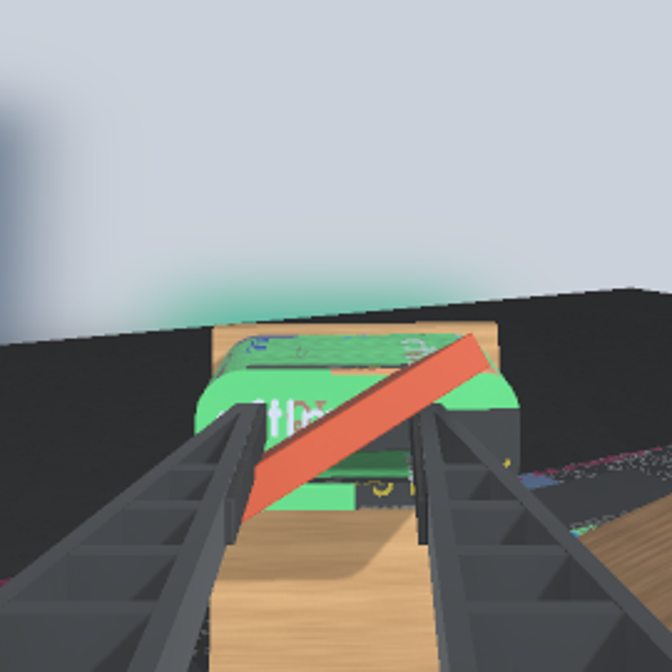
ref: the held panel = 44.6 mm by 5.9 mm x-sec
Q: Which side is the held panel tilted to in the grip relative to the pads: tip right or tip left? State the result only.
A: left
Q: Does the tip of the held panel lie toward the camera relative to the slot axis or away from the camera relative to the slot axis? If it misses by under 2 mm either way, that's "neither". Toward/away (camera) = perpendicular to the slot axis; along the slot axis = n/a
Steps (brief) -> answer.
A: Tip at (311, 438), slot at (378, 467)
Gap along the axis ≈ 15.1 mm
Pushed straight in, it lands at (313, 421)
Its miss has a component of 47.5 px toward the camera
Scale that way ≈ 4.36 px/mm
Offset = 47.5 / 4.36 = 10.9 mm
=> toward
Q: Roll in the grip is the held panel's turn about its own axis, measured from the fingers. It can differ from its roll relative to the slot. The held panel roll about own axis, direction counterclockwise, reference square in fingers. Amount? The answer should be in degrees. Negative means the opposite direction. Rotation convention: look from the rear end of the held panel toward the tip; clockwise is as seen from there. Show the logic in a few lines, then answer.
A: Across its tip, its midline runs from (304, 426) to (317, 451)
Square in the fingers, that would run from (311, 424) to (311, 453)
So it's rolled about 31° counterclockwise
=> 31
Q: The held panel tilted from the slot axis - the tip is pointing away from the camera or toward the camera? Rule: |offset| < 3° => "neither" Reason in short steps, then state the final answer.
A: Tip at (311, 438)
50 mm back along its center line: (337, 431)
If it were straight, that would be at (302, 517)
The difference has a component of 81.5 px toward the camera
At about 5.89 px/mm, that's 81.5 / 5.89 = 13.8 mm
Its rear end leans asin(13.8 / 50) = 16° that way, so its tip points away from the camera
=> away
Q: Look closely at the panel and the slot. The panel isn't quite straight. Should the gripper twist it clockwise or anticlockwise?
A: clockwise
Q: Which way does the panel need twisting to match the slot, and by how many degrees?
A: Clockwise, 29°
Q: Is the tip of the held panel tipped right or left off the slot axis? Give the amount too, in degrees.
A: left, 7°
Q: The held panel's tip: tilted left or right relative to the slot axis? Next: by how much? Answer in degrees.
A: left, 7°
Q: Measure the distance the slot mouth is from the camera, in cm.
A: 26.0 cm
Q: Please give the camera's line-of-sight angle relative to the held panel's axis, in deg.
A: 5°
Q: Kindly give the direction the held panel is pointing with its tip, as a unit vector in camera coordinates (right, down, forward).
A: [-0.15, 0.35, 0.92]
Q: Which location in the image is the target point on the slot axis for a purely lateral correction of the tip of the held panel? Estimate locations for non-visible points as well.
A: (381, 488)
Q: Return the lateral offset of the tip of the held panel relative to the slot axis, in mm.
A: 18.8 mm
